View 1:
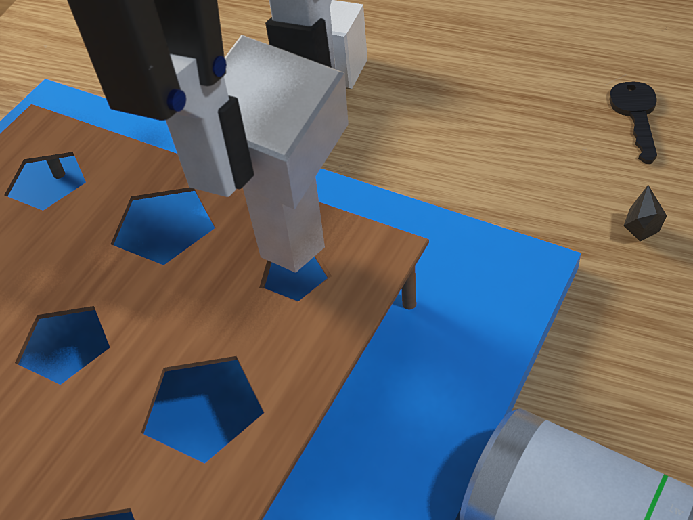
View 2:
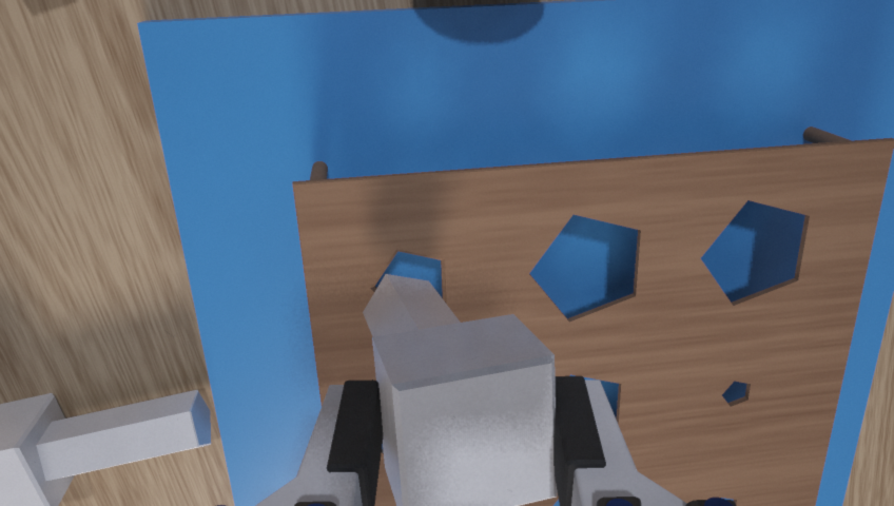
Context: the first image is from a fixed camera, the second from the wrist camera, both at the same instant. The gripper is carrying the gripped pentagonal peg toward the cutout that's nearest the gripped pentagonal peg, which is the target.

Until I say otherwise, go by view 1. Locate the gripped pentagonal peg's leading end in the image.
(291, 243)
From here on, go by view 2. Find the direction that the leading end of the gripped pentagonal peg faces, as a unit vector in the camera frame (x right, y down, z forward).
[-0.26, -0.25, 0.93]
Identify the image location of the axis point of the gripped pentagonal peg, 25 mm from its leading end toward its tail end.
(419, 340)
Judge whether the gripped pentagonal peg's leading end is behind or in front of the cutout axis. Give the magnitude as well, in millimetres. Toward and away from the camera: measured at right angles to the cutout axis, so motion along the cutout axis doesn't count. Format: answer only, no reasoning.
Behind, 2 mm
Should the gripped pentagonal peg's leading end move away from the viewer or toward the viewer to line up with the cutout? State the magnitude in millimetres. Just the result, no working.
Toward, 2 mm
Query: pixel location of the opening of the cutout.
(412, 284)
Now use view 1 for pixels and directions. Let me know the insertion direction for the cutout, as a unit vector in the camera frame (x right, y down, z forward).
[0.08, 0.63, 0.77]
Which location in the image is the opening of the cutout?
(294, 272)
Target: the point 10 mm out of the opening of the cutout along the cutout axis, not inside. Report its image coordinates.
(290, 252)
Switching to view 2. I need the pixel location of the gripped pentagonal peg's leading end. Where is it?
(400, 306)
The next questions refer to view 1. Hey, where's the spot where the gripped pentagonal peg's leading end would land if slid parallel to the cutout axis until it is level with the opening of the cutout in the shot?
(294, 261)
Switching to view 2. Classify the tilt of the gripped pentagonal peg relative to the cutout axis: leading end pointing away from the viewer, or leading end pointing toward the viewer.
Away
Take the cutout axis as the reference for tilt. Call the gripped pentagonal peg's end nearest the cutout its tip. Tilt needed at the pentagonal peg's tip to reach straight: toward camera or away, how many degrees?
Toward, 6°
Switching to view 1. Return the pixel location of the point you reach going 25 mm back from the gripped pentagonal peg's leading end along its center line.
(283, 201)
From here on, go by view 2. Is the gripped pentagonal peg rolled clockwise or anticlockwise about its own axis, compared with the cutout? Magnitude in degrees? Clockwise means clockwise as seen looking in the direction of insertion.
0 deg
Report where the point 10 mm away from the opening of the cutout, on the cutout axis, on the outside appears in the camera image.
(415, 299)
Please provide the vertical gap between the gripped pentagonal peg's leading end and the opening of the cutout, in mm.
9 mm
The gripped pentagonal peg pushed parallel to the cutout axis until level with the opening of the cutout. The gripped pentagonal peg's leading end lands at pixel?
(398, 292)
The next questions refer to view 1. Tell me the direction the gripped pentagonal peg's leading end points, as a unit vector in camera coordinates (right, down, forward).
[0.04, 0.49, 0.87]
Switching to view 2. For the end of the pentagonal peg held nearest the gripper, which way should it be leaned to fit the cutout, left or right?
left
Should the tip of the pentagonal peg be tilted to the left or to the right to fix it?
The tip should be tilted to the right.
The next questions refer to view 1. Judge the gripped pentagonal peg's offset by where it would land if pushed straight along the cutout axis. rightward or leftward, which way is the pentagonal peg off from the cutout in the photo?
rightward
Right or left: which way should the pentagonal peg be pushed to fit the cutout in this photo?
It should be pushed to the left.
